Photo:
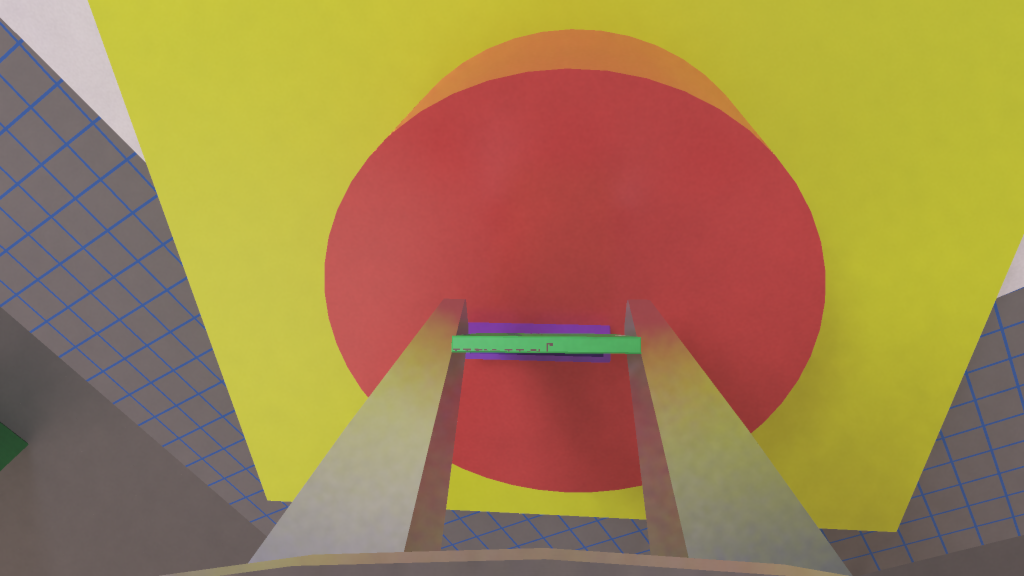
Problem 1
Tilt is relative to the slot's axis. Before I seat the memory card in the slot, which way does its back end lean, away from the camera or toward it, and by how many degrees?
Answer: Toward the camera, by 35 degrees.
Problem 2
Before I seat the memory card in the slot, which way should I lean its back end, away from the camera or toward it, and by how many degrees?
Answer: Away from the camera, by 35 degrees.
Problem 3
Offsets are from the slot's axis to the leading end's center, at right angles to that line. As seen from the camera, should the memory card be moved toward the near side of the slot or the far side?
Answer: far
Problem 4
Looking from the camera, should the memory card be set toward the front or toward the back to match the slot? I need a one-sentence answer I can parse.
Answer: It should be set toward the back.
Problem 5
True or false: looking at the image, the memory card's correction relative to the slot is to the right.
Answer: False
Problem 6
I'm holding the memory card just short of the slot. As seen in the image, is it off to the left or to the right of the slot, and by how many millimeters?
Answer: To the right, 1.6 mm
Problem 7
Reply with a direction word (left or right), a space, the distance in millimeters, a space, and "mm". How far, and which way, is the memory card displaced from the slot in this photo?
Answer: right 1.6 mm
